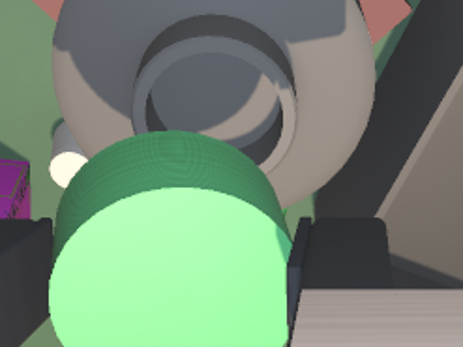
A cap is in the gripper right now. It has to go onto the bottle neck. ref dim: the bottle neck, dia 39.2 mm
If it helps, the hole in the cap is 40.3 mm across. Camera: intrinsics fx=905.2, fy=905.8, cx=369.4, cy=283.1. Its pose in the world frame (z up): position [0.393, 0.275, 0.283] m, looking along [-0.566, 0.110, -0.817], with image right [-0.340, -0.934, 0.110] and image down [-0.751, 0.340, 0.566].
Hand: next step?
Swing the cap's back end 7.1° left and 3.0° away from the camera, pivoting on its leading end. Move the cap 6.5 mm right and 4.2 mm toward the camera. Then push it straight on.

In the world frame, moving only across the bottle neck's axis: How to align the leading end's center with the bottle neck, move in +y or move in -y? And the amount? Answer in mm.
-y, 7.7 mm

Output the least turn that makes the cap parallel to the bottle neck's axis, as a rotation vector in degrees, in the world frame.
[-8, 1, 0]

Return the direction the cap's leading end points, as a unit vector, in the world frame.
[0.02, 0.13, -0.99]
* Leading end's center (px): x=172, y=233
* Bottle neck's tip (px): x=215, y=118
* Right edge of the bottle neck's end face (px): x=294, y=129
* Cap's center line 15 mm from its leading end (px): x=177, y=274
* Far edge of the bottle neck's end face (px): x=207, y=188
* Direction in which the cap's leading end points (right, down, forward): [-0.24, -0.53, 0.81]
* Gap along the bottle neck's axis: 46.6 mm
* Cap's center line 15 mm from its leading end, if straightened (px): x=166, y=277
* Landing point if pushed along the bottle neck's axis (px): x=185, y=131
